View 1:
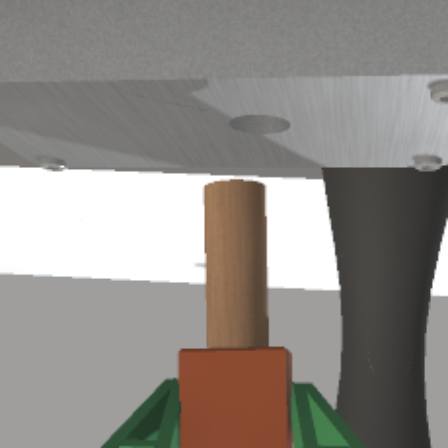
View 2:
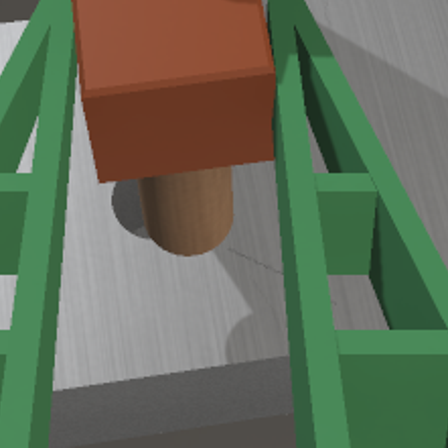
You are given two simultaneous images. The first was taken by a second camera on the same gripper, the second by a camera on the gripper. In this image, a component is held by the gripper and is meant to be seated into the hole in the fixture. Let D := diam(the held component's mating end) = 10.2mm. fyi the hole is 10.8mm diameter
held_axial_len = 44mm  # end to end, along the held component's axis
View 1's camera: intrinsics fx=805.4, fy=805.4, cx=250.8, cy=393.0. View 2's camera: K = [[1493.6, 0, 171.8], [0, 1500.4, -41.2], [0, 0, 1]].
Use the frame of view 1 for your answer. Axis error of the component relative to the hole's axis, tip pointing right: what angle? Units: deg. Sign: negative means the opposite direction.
-3
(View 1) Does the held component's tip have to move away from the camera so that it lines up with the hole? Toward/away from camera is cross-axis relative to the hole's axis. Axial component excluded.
Yes
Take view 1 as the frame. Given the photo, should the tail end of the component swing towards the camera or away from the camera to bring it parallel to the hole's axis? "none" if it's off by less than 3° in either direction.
none
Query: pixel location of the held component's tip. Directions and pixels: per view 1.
(234, 187)
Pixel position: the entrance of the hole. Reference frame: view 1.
(259, 124)
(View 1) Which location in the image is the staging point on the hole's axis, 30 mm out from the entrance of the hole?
(253, 297)
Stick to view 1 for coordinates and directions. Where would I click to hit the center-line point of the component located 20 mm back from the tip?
(237, 309)
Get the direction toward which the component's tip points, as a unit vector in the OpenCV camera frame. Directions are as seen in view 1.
[-0.02, -1.00, -0.01]
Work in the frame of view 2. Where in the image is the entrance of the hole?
(155, 199)
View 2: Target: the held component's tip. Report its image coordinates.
(188, 213)
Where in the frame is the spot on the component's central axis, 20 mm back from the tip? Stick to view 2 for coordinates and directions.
(179, 129)
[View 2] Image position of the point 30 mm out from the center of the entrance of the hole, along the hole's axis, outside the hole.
(153, 73)
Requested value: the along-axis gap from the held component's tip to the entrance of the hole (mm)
12.9
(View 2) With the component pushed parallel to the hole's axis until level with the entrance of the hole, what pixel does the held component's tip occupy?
(187, 260)
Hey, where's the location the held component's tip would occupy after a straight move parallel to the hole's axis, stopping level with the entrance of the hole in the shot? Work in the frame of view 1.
(237, 108)
